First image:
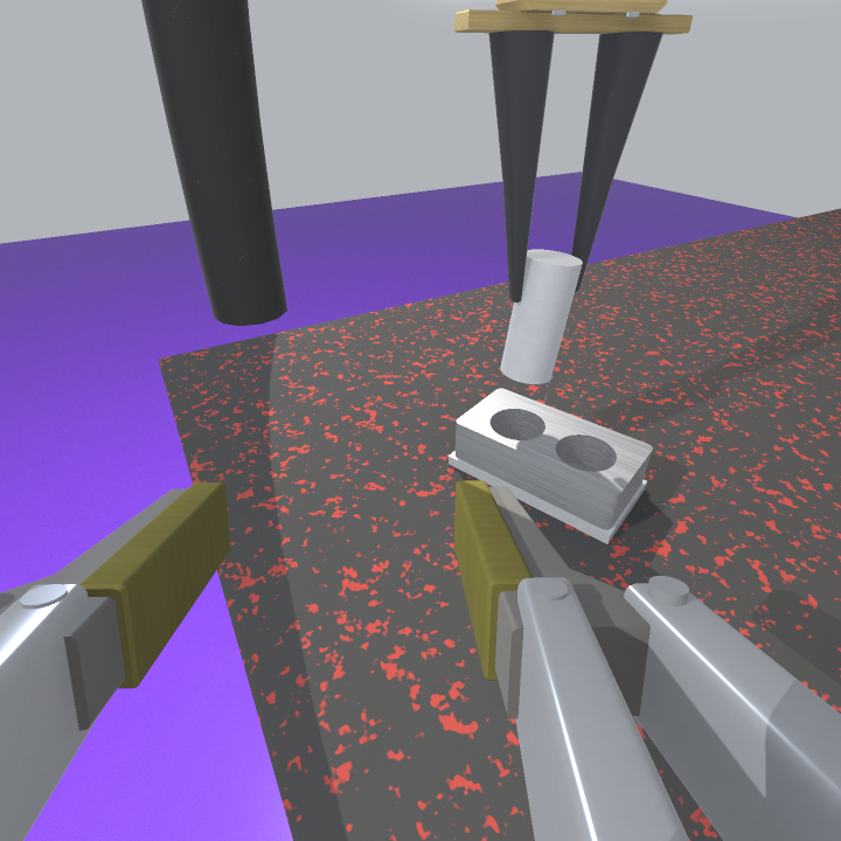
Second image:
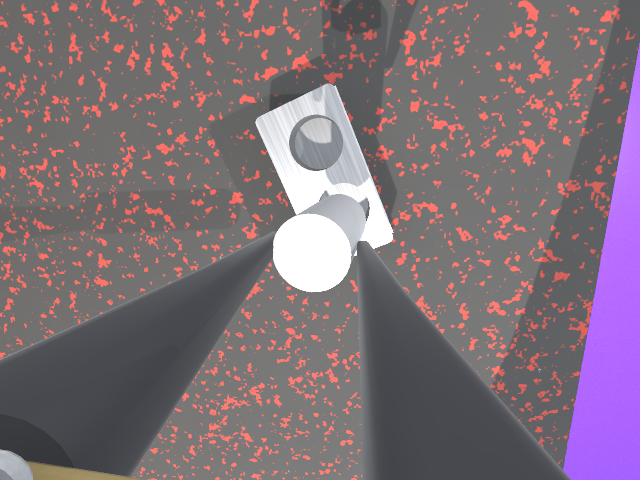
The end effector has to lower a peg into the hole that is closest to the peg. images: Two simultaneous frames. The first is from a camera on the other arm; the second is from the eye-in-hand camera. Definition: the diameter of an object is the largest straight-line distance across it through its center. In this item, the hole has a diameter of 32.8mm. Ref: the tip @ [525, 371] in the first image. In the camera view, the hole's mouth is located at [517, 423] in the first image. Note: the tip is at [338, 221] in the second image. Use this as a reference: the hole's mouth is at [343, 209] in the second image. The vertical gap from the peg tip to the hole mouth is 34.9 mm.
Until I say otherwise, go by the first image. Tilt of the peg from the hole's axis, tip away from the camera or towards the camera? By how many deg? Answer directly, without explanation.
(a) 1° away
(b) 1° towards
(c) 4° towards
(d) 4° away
c

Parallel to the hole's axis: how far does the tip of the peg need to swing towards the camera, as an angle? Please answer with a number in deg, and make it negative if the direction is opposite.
-4

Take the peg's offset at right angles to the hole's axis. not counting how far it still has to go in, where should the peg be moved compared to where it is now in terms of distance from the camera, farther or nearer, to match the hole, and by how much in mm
nearer, 1.6 mm

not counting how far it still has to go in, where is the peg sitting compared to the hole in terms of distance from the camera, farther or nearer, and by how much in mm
farther, 1.6 mm

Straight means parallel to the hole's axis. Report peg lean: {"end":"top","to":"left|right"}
{"end":"top","to":"right"}

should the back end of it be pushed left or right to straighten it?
left
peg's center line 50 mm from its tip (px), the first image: [546, 284]
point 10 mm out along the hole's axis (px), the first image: [519, 409]
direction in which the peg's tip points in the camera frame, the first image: [-0.10, 0.84, 0.54]
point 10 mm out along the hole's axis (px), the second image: [343, 211]
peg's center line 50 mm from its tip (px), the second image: [319, 244]
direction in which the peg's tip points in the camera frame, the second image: [0.21, -0.23, 0.95]
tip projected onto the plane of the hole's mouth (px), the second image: [340, 210]
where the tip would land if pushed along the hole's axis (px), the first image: [519, 422]

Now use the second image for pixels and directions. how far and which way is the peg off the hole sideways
1.7 mm left

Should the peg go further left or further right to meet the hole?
right
